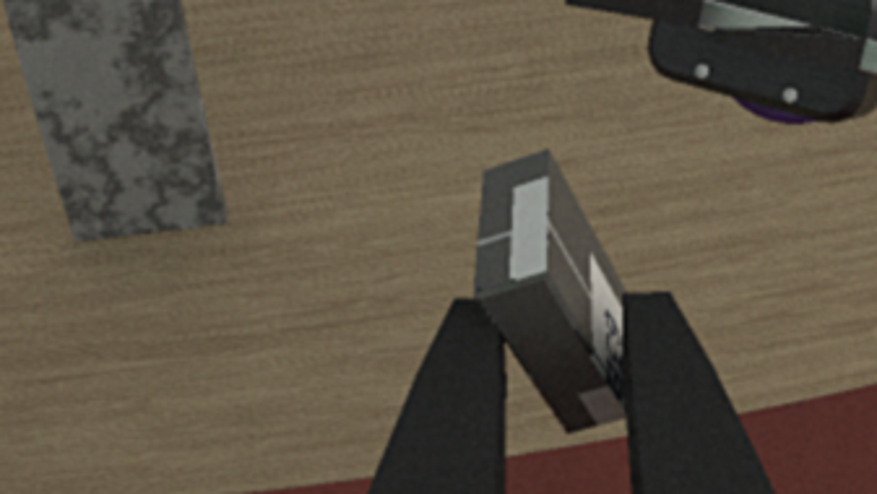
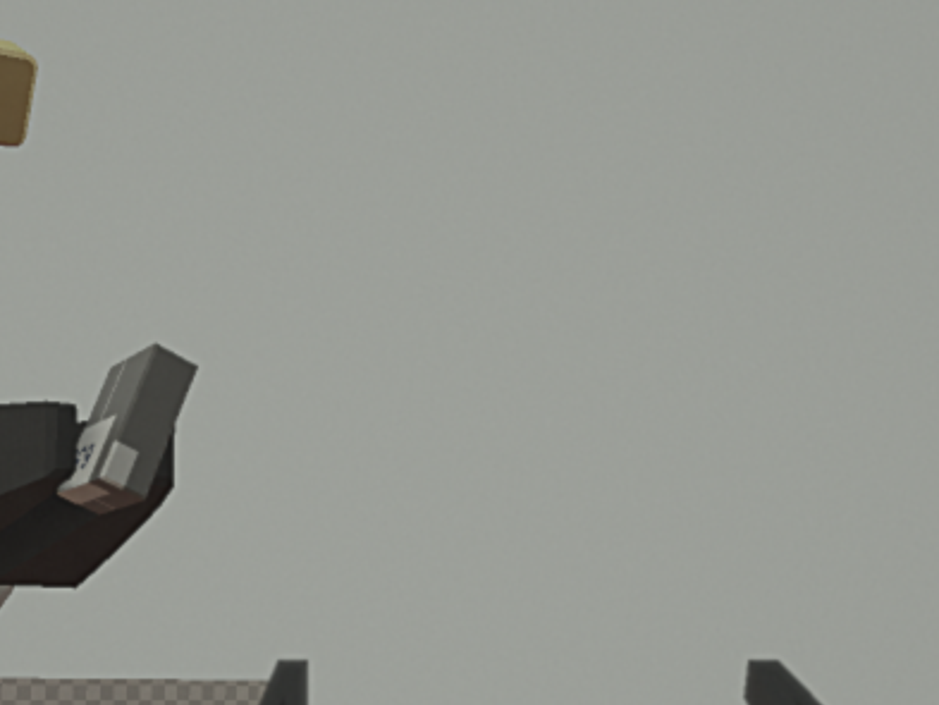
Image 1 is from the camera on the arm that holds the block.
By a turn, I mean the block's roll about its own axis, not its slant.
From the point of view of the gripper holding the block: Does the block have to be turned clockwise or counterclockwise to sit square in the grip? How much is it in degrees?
21.9° clockwise

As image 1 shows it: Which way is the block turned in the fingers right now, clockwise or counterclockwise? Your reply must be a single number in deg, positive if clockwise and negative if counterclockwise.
-21.9
